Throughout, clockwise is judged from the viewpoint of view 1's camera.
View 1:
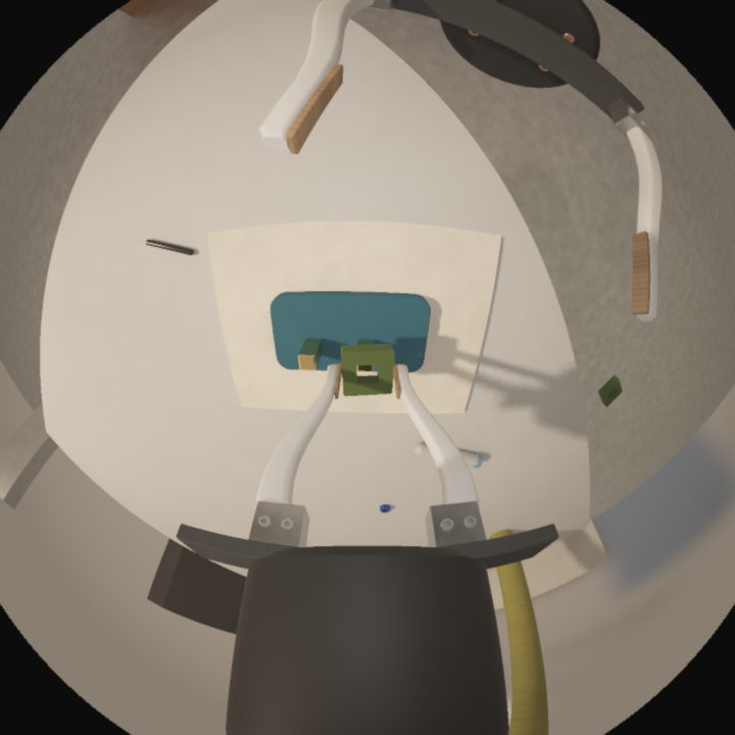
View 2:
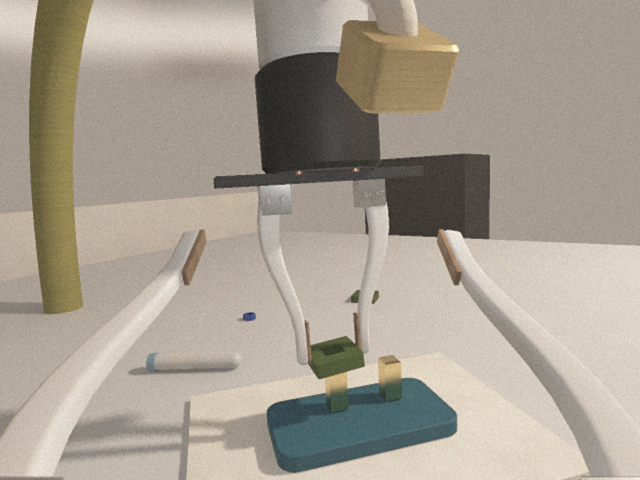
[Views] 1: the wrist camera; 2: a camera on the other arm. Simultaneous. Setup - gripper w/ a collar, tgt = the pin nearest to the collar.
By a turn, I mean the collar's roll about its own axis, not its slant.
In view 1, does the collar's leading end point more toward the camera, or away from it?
Away
